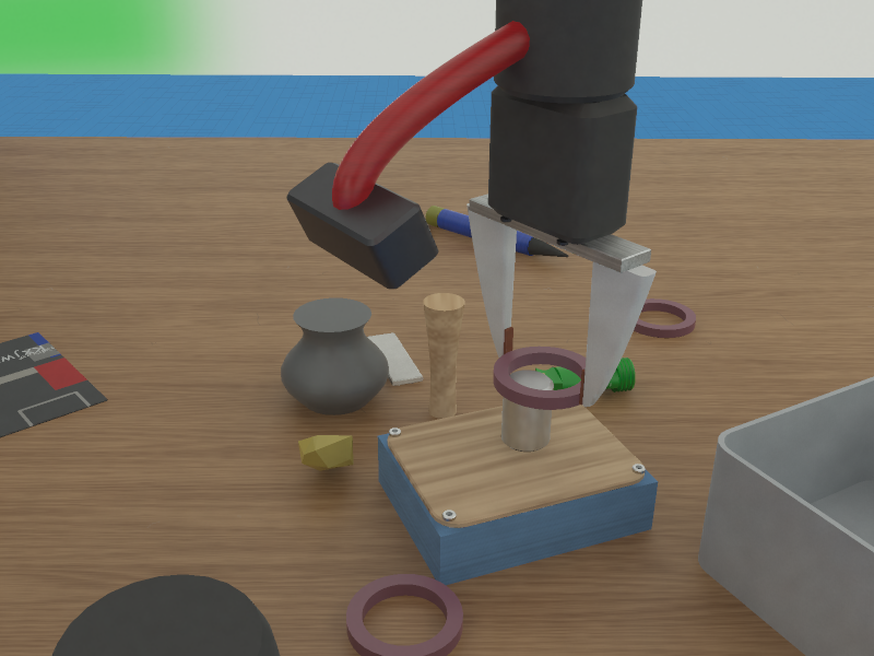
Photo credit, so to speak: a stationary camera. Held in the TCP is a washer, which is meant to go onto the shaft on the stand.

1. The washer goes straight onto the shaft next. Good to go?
No. Move the washer 7.5 mm left. Then push it straight on.
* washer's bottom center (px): (544, 382)
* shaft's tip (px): (528, 380)
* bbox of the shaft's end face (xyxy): [507, 370, 550, 391]
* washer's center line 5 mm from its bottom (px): (545, 373)
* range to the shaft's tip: 45.1 cm
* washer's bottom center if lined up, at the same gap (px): (529, 377)
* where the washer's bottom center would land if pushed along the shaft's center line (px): (544, 386)
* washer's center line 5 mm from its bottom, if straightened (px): (545, 373)
